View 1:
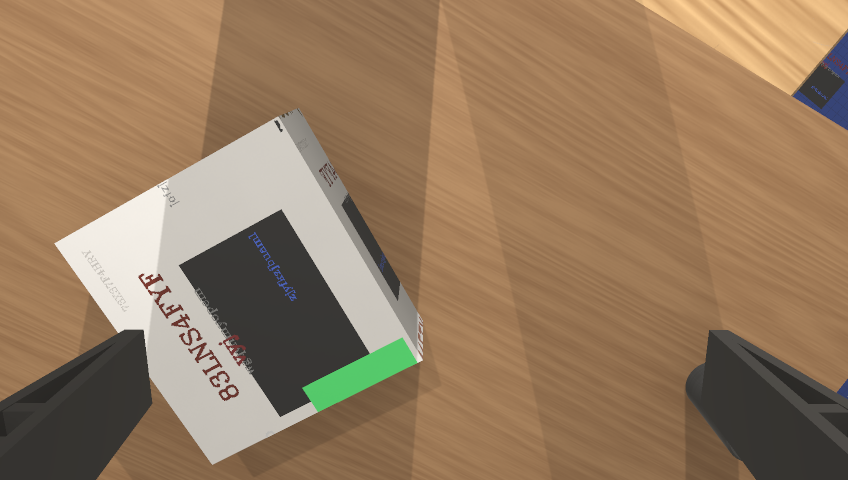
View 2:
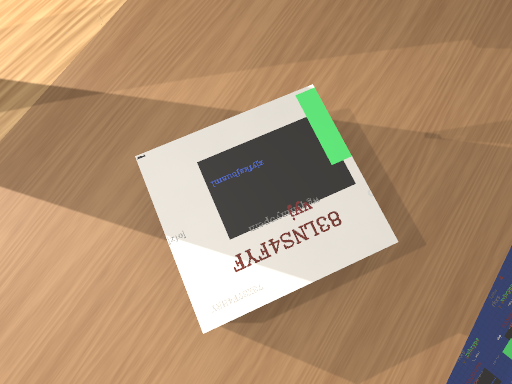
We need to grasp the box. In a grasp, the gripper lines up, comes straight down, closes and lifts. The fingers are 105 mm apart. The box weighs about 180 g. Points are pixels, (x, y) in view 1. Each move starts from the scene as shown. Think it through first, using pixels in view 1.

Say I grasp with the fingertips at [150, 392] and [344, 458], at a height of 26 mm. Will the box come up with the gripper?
Way in: clear.
The fingers overlap it by 21 mm from their tips.
They meet a corner or a slope.
That's too steep for friction to hold.
Answer: No.

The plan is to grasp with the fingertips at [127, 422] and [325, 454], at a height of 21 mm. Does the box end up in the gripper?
Way in: clear.
The fingers overlap it by 27 mm from their tips.
They meet a corner or a slope.
That's too steep for friction to hold.
Answer: No.
